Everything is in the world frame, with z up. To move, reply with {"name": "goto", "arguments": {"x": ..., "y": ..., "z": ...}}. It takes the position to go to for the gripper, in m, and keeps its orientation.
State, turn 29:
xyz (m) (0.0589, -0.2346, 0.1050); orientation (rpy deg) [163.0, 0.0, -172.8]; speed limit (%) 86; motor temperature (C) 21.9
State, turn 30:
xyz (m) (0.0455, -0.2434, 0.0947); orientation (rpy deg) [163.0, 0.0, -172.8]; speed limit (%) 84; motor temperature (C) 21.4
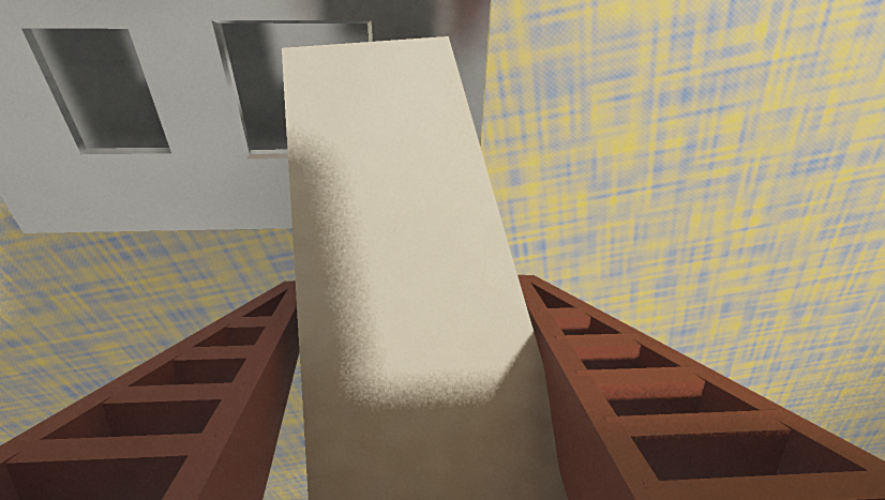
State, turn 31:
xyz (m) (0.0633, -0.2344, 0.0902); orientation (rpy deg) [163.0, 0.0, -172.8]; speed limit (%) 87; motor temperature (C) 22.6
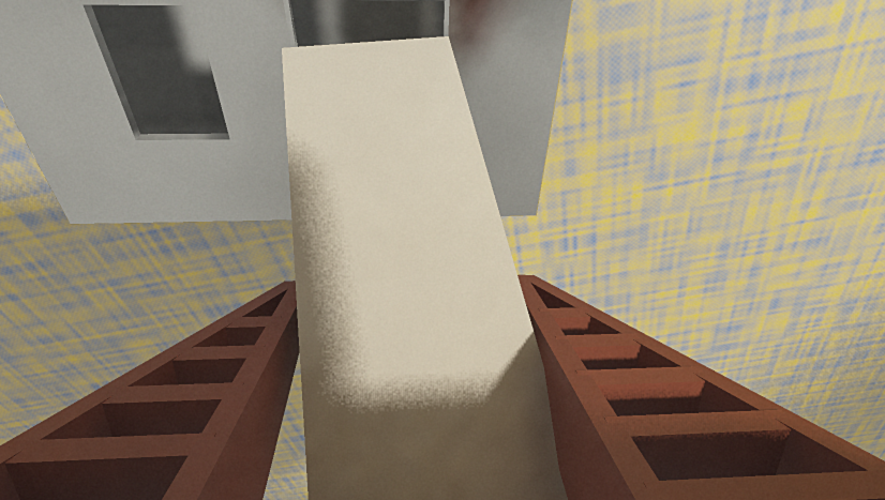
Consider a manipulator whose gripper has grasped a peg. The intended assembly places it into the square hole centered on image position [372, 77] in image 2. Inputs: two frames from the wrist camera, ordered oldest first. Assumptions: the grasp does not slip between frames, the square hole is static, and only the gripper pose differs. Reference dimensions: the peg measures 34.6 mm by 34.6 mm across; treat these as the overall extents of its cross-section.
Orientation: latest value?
[163.0, 0.0, -172.8]
